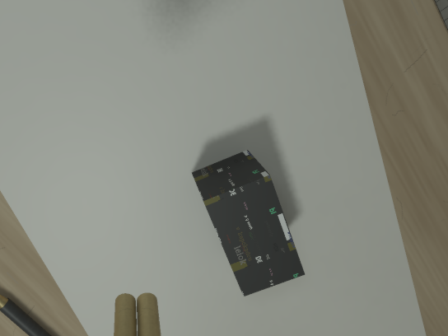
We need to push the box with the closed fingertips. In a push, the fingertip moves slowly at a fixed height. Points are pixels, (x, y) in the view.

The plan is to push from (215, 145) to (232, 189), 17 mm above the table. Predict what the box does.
It slides along with almost no turn.

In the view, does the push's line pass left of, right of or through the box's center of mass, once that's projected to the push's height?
Through it
